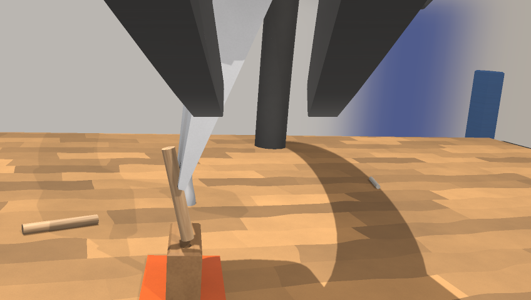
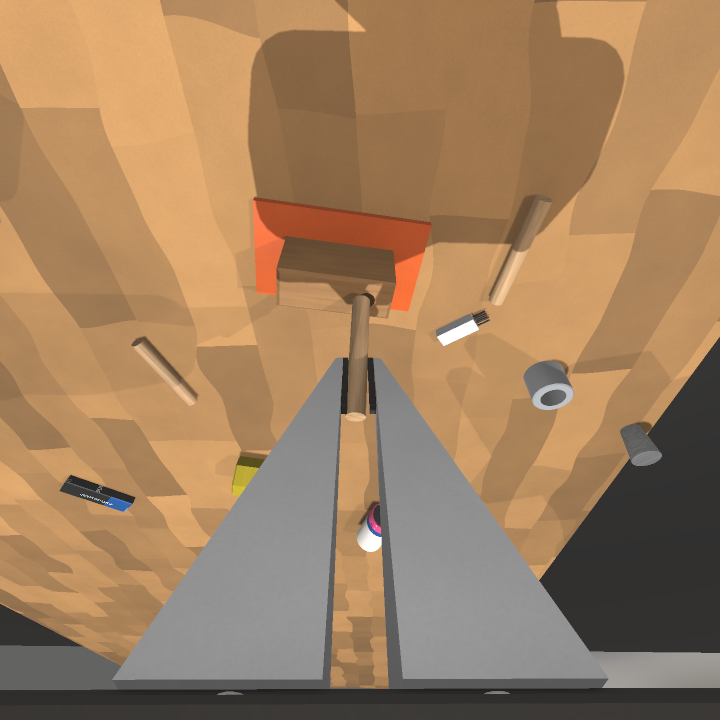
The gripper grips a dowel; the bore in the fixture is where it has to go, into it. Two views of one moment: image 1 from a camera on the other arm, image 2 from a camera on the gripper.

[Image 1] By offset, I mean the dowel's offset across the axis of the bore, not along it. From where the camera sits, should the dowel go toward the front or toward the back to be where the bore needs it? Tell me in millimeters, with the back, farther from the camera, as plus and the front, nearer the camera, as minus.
-2.4 mm
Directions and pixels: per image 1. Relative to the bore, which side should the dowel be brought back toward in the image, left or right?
Left
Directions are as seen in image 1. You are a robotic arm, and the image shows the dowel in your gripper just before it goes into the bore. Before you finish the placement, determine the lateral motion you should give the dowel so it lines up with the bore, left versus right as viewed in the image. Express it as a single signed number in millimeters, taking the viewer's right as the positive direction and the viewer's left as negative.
-1.5 mm
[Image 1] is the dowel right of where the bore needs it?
yes
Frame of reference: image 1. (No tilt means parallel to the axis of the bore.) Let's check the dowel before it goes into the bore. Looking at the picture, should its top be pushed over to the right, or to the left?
Right
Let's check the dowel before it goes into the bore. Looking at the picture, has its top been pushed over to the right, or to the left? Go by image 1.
Left
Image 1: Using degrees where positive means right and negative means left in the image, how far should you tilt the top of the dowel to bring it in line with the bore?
13°
